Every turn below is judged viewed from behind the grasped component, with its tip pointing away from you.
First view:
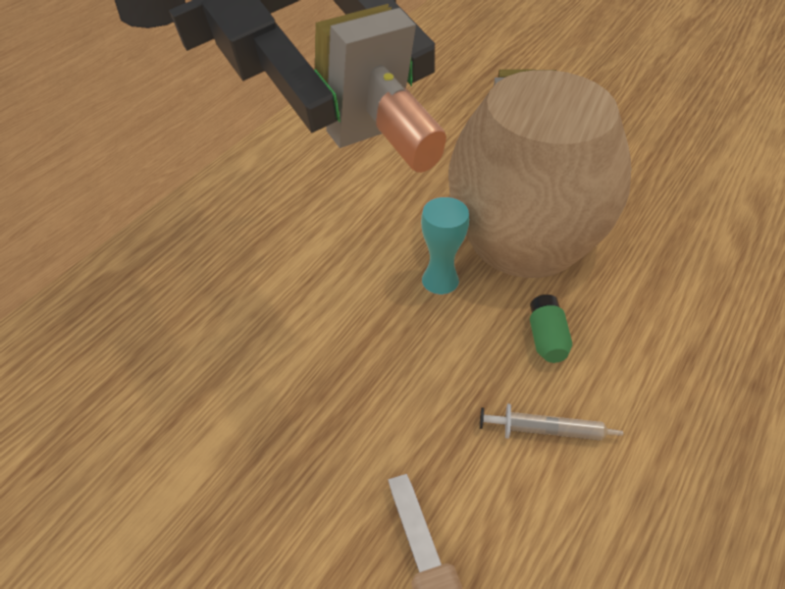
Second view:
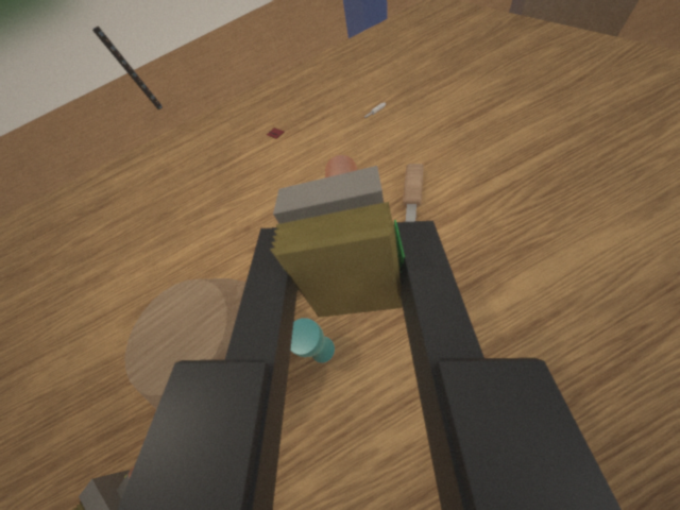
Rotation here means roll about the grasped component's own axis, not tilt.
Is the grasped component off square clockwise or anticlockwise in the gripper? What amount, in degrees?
Anticlockwise, 11 degrees
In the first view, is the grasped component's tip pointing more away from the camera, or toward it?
Toward
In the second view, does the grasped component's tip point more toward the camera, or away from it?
Away
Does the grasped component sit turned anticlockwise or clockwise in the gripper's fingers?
Anticlockwise
